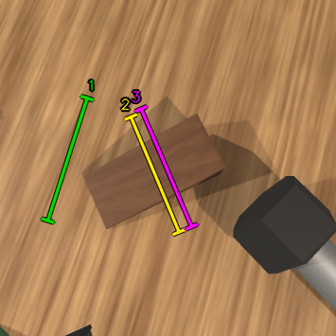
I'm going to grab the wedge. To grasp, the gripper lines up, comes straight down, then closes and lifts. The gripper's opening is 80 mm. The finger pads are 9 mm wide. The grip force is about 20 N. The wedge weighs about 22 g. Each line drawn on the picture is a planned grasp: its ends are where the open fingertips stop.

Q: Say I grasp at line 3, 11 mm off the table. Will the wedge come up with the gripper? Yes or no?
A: Yes
